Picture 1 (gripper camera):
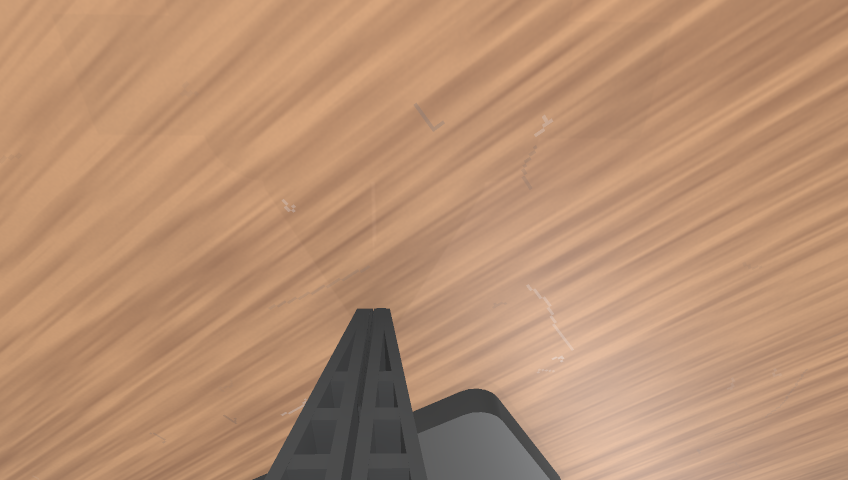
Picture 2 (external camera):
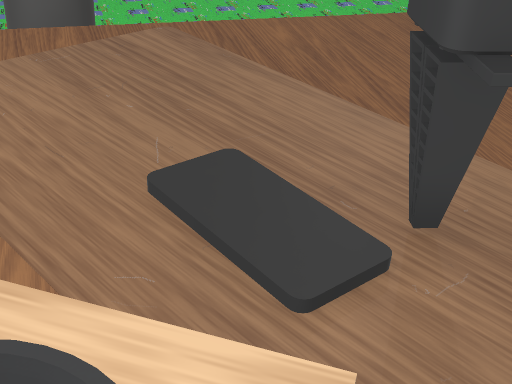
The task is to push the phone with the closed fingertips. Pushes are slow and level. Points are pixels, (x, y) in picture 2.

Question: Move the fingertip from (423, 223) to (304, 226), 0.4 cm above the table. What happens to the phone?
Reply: It slides, and turns clockwise by about 15° (seen from above).
